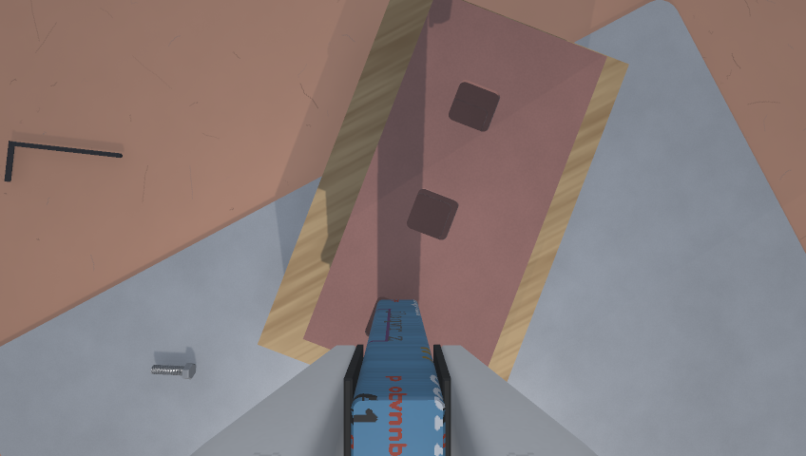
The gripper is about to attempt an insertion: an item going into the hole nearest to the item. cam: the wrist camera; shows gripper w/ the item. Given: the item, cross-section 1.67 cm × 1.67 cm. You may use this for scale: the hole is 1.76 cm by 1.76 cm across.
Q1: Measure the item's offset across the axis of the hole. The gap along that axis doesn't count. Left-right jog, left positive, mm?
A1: 2.7 mm
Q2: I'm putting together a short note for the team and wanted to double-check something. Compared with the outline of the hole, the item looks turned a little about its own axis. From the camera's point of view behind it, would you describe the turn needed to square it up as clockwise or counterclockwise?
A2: Clockwise
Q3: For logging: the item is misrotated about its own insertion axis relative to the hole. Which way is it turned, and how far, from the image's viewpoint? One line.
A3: counterclockwise 21 degrees
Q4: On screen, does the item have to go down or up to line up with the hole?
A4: Down
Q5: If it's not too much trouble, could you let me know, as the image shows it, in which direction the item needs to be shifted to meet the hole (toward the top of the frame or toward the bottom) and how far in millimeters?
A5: Toward the bottom of the frame, 1.2 mm
